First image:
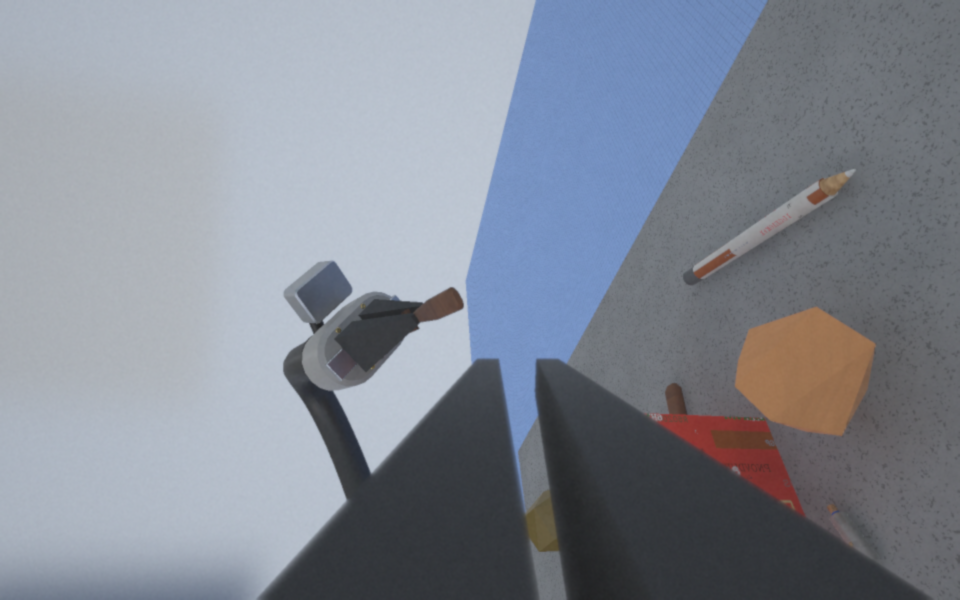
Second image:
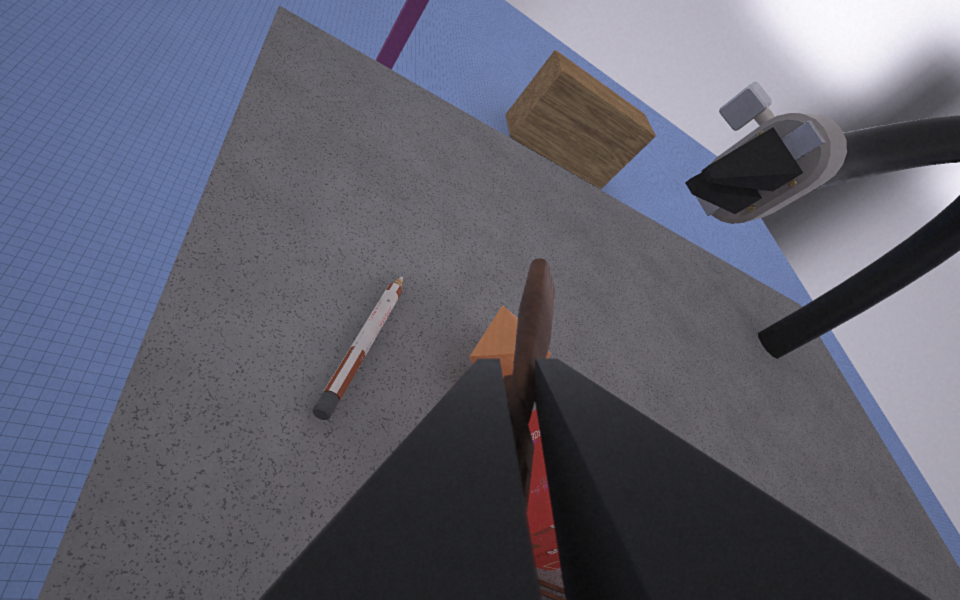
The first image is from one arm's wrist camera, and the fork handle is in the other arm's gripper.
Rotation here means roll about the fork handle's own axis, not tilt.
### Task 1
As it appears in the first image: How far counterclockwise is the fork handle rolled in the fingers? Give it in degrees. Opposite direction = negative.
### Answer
-16
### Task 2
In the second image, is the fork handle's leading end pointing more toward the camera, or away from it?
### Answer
away
